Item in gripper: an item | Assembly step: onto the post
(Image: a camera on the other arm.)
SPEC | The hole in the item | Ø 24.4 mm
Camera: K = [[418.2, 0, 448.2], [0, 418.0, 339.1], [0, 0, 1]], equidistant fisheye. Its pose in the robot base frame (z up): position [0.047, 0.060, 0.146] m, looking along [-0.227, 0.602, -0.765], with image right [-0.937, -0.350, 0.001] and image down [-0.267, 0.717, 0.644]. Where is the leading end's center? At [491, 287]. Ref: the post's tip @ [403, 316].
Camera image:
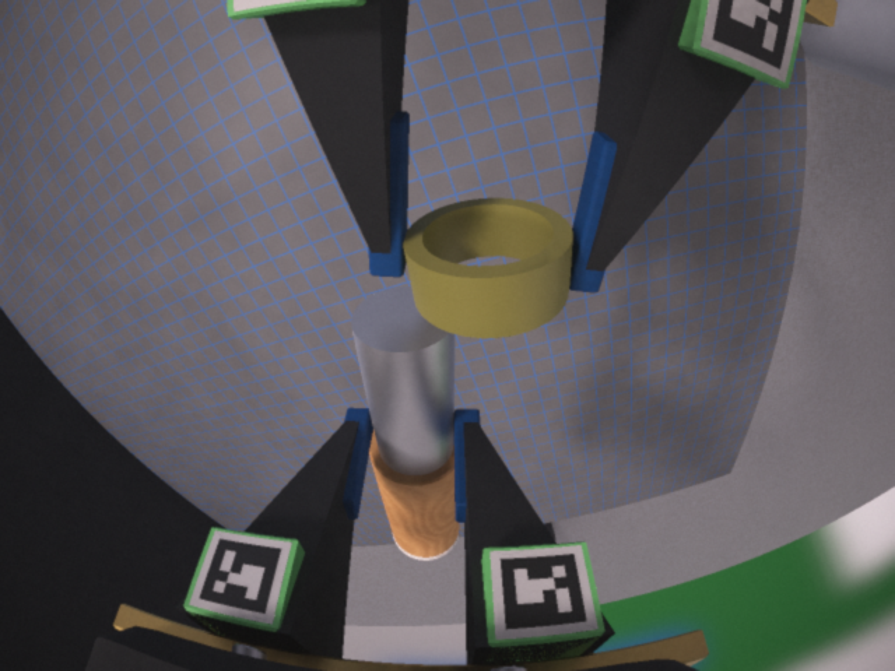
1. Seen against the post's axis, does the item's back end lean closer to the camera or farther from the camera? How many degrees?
0 degrees
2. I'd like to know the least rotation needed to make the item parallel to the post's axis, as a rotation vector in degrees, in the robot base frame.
[0, 0, -6]
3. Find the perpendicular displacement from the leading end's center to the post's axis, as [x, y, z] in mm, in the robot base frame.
[17.1, 6.4, 0.7]
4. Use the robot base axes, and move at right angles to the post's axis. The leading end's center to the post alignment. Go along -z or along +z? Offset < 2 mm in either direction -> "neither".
neither
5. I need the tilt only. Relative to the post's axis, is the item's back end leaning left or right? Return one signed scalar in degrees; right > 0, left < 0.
-6
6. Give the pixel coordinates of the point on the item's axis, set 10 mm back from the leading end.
[488, 244]
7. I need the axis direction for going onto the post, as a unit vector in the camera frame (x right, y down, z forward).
[0.00, 0.74, 0.67]
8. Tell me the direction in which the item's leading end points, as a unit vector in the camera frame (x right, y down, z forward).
[0.11, 0.74, 0.67]
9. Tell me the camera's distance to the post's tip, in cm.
8.9 cm
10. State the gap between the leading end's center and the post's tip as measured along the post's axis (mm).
7 mm
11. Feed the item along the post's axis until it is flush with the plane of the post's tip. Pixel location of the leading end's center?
[489, 313]
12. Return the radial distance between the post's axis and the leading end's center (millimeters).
18 mm
